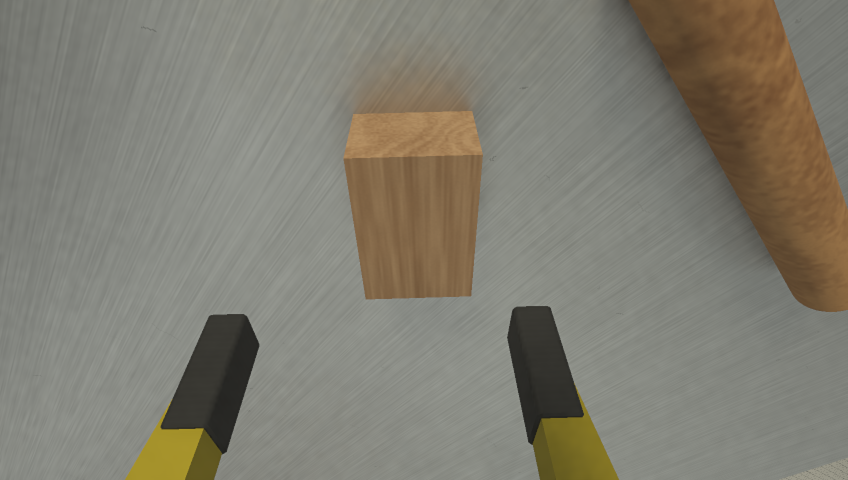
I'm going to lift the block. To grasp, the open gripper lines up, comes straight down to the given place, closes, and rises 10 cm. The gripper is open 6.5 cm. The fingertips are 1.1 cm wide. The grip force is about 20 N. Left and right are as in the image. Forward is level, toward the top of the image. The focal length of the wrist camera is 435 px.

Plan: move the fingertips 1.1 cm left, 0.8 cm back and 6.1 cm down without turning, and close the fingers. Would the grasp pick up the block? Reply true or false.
false
